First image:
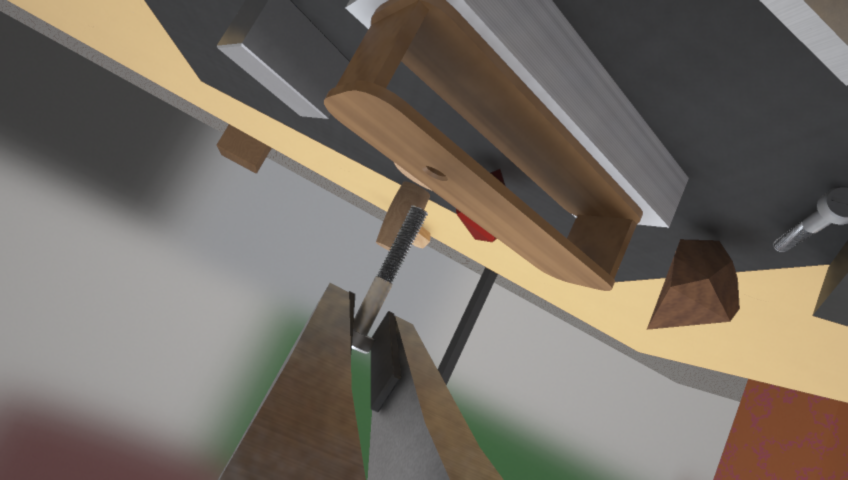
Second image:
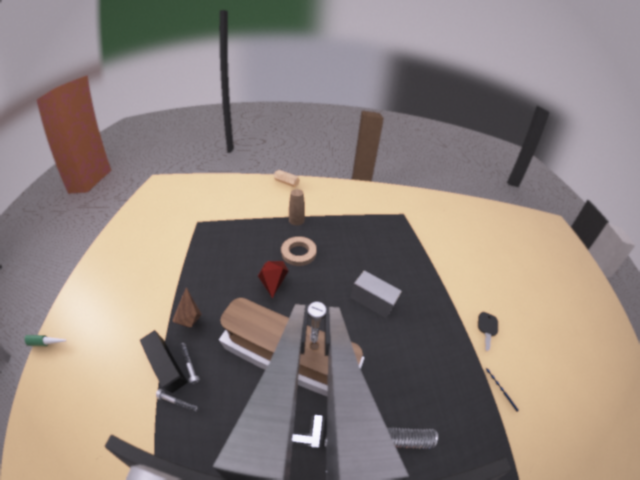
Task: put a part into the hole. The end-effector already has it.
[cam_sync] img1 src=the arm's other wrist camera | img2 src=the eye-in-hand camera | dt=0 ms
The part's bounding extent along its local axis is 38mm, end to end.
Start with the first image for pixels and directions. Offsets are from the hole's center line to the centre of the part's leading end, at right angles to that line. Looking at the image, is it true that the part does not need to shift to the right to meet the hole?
Yes

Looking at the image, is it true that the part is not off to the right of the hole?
No

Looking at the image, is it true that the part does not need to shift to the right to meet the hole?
Yes
